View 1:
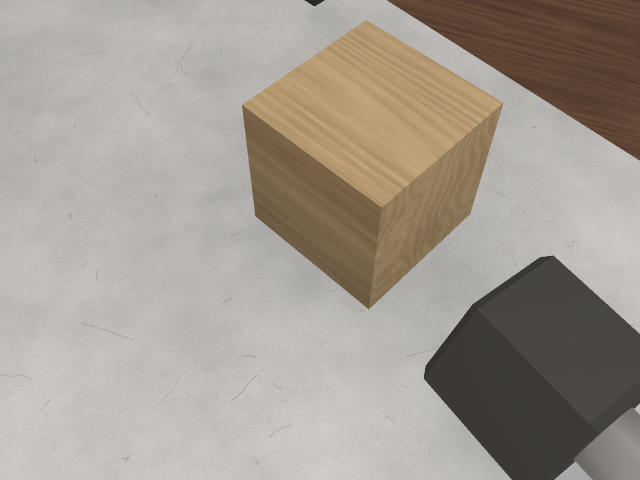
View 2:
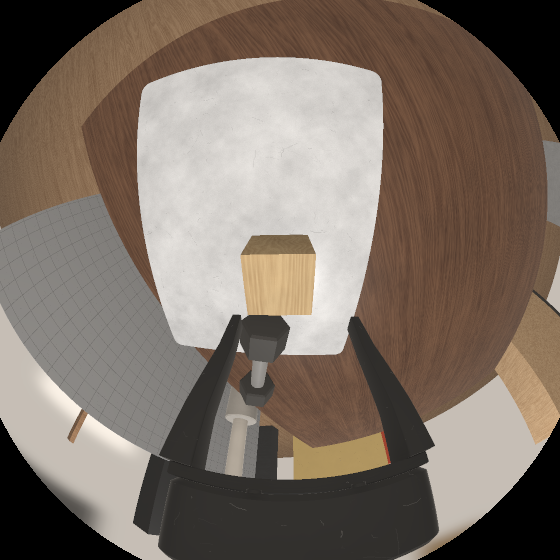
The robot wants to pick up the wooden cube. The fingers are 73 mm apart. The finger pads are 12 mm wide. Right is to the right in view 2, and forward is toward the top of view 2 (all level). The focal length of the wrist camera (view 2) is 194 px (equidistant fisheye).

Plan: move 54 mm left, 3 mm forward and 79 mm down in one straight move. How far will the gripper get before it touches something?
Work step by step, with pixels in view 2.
Path of the gripper's tip: (296, 323) to (239, 268)
Height above the table: 120 mm to 41 mm
After 68 mm, a finger hits the wooden cube at (292, 275).
Answer: About 68 mm
